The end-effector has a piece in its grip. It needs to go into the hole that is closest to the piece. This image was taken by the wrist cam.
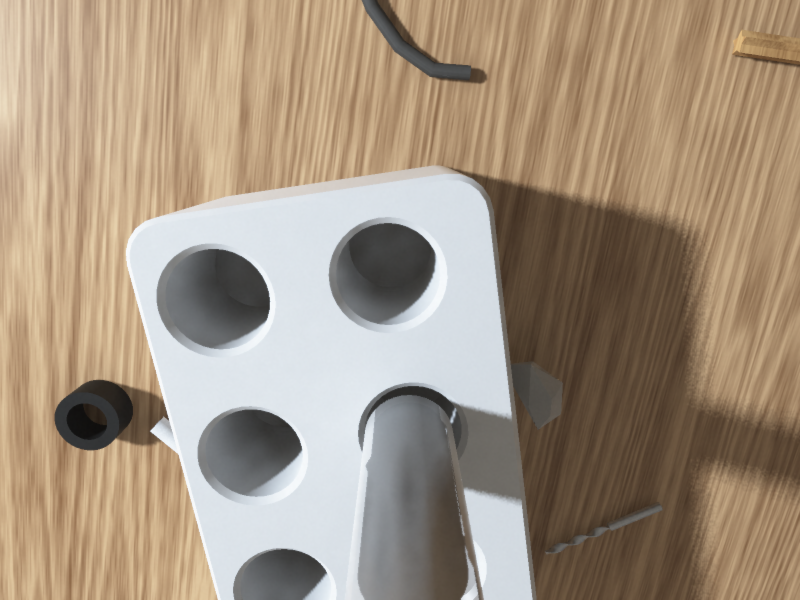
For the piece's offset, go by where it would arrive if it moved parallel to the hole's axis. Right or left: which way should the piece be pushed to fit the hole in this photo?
It should be pushed to the right.
